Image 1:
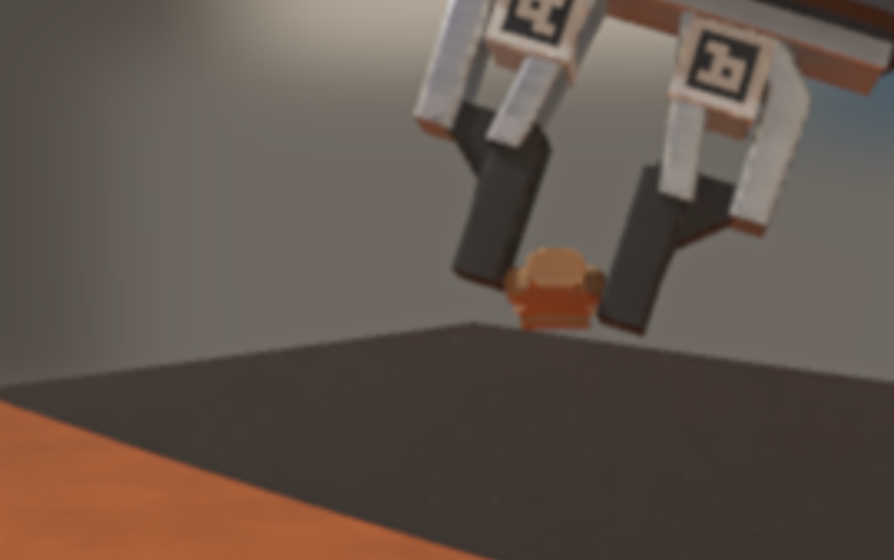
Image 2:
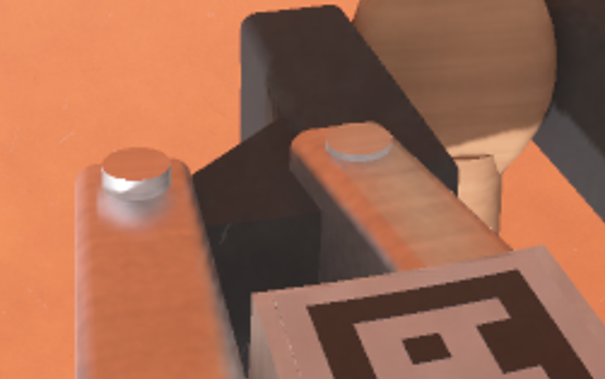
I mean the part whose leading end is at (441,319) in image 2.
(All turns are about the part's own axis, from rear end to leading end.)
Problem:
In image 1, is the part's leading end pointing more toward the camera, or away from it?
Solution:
toward
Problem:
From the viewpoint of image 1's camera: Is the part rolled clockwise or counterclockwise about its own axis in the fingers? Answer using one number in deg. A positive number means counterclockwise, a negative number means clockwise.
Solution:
18
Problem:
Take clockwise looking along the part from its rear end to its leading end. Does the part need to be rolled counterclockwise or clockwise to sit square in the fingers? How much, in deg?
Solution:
18° counterclockwise
